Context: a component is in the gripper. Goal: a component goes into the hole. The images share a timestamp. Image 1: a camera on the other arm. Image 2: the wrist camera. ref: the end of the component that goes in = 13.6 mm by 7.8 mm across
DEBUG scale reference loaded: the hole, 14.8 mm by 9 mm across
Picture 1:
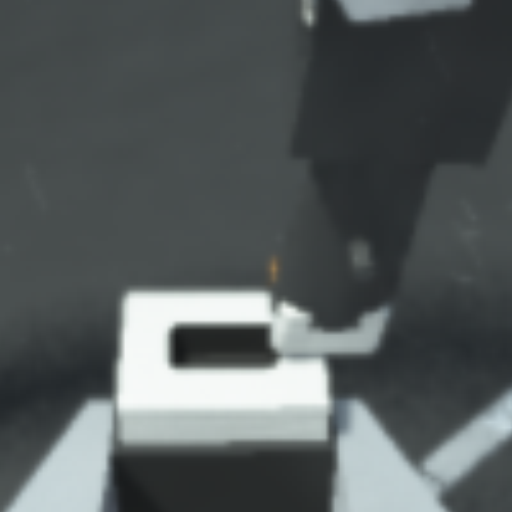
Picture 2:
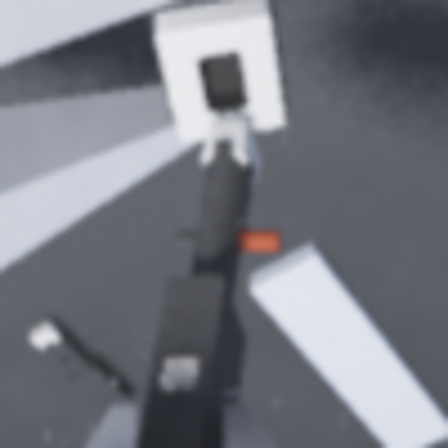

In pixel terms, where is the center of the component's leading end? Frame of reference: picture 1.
[322, 329]
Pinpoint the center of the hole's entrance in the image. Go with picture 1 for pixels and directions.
[223, 345]
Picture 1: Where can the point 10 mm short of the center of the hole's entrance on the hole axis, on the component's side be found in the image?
[222, 288]
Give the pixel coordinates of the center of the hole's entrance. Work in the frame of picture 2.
[223, 83]
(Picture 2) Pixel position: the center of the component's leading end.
[235, 141]
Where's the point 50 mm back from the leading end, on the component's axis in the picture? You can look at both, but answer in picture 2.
[200, 366]
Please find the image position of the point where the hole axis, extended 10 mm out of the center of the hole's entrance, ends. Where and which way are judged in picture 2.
[228, 116]
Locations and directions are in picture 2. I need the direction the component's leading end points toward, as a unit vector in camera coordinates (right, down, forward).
[0.12, -0.80, 0.59]
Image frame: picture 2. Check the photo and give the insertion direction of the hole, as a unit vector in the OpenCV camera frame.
[-0.09, -0.72, 0.69]
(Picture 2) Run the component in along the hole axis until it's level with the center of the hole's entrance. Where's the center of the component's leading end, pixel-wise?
[234, 133]
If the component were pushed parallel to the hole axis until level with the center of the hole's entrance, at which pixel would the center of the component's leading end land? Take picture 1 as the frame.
[321, 343]
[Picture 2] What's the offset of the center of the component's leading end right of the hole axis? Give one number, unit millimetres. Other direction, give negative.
0.7
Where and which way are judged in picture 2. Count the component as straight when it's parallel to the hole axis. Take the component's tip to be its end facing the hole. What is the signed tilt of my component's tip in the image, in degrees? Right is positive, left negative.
13°
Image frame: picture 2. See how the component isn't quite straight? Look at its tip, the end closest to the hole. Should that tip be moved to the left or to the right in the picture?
Left
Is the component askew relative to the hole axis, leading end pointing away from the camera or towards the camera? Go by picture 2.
Towards
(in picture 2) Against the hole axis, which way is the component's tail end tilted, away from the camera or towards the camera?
Away
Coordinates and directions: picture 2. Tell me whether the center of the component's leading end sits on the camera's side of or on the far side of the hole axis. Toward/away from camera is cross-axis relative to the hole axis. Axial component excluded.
Far side
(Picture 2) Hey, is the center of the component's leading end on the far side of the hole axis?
Yes
